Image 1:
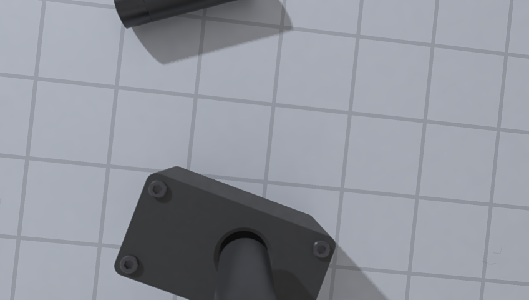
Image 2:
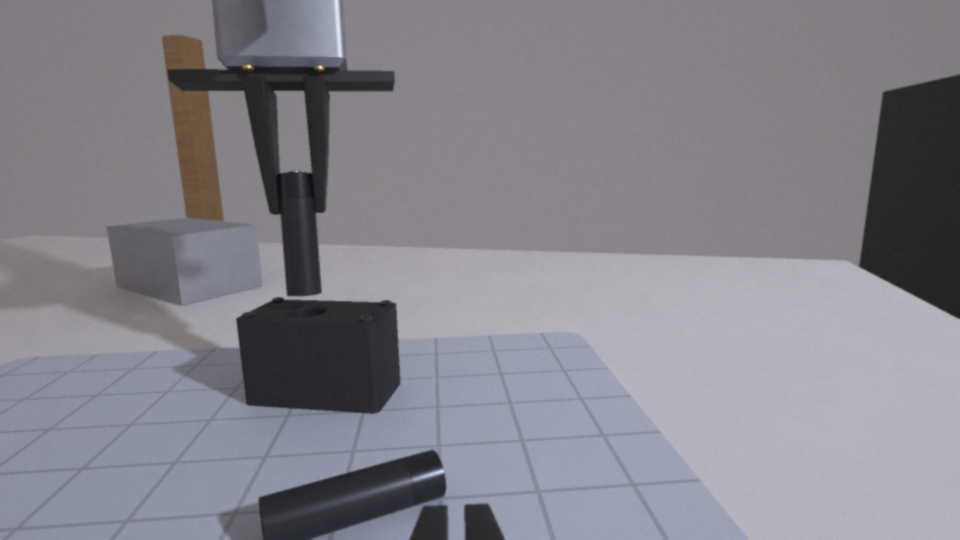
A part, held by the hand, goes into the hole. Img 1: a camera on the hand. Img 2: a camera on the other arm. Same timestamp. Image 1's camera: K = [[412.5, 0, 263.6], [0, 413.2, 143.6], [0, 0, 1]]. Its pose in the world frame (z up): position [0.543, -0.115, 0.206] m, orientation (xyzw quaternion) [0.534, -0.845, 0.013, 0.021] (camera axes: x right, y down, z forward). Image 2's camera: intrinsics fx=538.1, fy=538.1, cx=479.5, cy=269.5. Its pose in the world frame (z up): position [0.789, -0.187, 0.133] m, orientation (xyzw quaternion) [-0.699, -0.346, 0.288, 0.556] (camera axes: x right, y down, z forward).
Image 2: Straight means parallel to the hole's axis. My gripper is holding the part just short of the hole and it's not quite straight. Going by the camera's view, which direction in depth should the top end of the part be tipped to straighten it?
Toward the camera
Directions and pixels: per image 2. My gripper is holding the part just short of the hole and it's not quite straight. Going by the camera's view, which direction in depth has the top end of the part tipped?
Away from the camera
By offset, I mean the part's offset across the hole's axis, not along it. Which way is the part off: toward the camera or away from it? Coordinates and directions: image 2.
Toward the camera, 0.7 mm.
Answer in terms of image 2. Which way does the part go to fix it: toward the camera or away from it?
Away from the camera, 0.7 mm.
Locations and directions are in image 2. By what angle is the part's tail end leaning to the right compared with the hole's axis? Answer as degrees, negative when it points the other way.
+1
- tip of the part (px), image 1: (244, 262)
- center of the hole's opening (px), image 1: (243, 257)
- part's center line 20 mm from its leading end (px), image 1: (245, 289)
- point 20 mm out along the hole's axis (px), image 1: (243, 273)
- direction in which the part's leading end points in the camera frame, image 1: [-0.05, -0.14, 0.99]
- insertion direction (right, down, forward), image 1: [-0.05, 0.00, 1.00]
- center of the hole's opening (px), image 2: (307, 311)
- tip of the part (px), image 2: (304, 294)
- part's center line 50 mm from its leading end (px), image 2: (297, 201)
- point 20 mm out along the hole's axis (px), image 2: (303, 275)
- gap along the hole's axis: 9.7 mm
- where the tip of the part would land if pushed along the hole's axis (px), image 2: (306, 311)
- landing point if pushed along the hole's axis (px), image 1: (244, 255)
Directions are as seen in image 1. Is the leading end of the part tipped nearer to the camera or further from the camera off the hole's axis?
nearer
